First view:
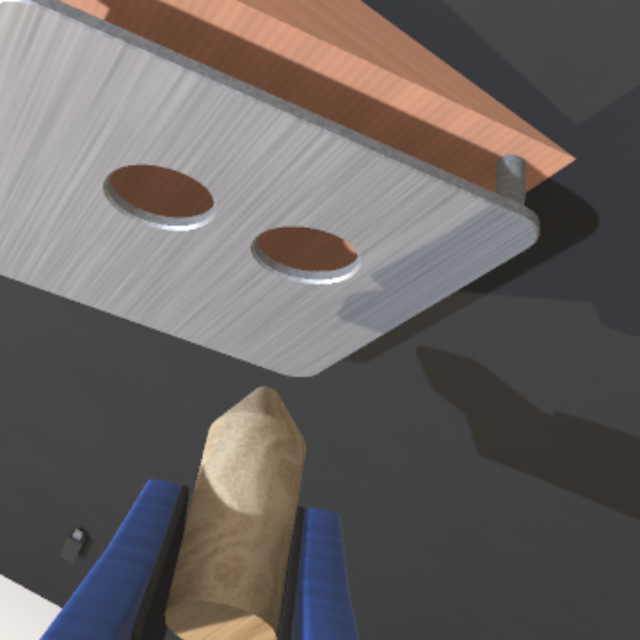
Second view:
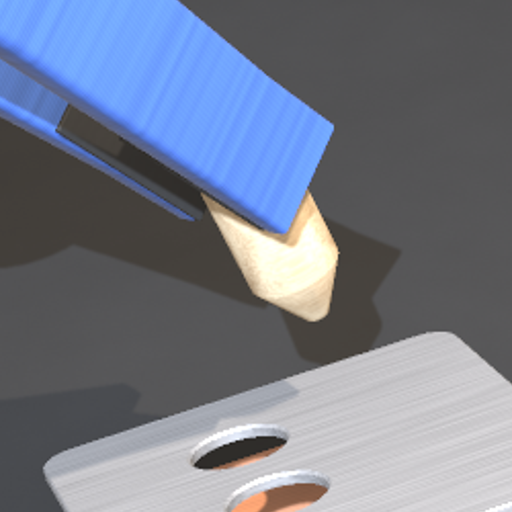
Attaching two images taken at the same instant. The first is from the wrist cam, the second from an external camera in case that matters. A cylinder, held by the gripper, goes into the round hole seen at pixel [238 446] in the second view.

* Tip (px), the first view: (266, 394)
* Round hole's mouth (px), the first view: (305, 256)
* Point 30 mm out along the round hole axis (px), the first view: (280, 406)
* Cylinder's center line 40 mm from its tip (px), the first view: (228, 583)
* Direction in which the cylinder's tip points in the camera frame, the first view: [0.19, -0.70, 0.69]
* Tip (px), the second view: (317, 314)
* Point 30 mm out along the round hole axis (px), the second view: (201, 306)
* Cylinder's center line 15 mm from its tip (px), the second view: (286, 253)
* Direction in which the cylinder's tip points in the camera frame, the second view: [0.34, 0.81, 0.49]
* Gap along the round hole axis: 18.9 mm
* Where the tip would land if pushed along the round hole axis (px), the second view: (339, 400)
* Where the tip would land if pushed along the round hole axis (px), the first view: (281, 309)

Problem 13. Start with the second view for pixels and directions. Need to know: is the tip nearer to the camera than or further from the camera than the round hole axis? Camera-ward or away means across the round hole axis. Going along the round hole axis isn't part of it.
Further

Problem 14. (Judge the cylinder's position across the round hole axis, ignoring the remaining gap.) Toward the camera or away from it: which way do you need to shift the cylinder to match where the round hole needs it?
Toward

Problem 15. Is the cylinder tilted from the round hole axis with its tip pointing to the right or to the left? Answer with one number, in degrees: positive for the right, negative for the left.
12

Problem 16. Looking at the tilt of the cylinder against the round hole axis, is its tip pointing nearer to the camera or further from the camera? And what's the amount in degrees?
Further, 9°

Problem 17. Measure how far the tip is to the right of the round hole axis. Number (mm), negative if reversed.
21.4

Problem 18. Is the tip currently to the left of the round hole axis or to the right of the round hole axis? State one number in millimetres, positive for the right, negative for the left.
21.4

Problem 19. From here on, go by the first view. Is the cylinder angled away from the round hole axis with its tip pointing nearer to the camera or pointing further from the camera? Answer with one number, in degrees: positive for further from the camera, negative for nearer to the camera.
15
